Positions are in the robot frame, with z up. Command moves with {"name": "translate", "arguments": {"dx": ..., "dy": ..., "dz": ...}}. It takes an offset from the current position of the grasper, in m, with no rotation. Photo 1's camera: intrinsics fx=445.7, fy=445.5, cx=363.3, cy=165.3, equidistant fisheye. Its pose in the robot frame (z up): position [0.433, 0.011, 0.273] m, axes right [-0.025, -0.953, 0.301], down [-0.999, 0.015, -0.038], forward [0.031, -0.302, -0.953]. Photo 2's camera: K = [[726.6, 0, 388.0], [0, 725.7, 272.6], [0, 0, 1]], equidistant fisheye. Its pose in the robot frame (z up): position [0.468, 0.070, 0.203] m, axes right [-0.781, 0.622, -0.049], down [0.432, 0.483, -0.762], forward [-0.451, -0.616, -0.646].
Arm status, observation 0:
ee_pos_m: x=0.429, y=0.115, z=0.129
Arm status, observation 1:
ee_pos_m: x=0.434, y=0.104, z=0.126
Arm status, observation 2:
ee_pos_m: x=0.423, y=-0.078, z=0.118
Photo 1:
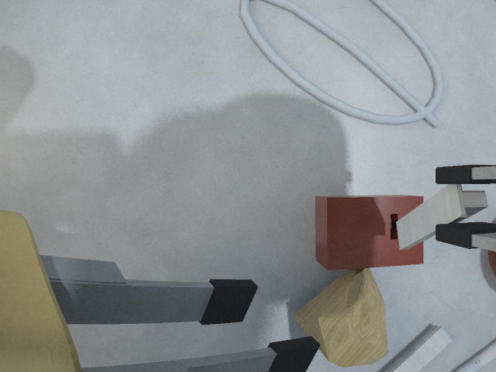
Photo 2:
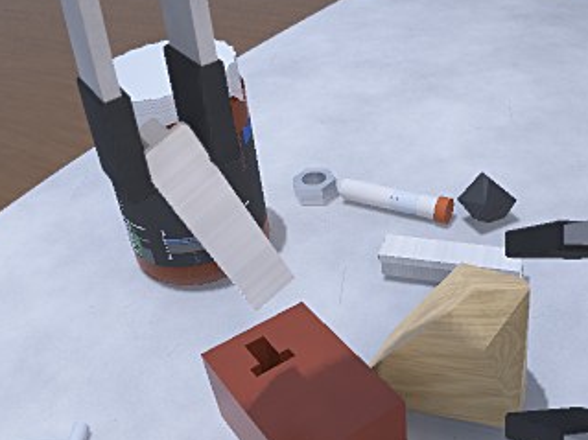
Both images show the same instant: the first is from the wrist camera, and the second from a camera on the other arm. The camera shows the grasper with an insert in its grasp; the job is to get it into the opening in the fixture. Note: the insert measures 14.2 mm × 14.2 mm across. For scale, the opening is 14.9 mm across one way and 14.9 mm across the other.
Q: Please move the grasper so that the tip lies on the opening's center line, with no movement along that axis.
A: {"name": "translate", "arguments": {"dx": 0.001, "dy": -0.011, "dz": 0.000}}
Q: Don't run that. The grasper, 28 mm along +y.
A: {"name": "translate", "arguments": {"dx": 0.000, "dy": 0.028, "dz": 0.000}}
